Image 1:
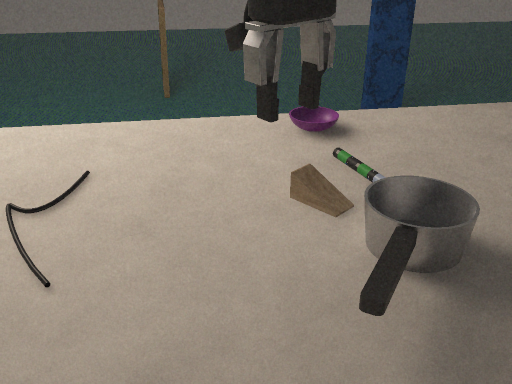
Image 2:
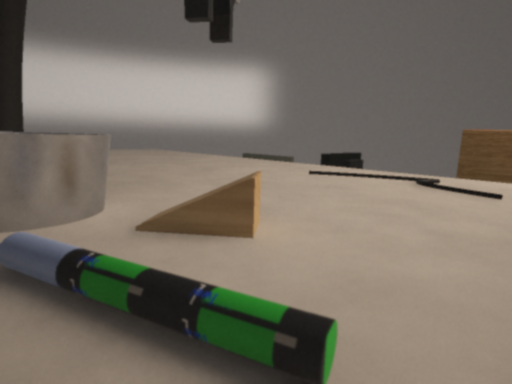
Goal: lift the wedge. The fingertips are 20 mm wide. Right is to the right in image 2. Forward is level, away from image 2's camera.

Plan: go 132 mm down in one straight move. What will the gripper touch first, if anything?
Nothing
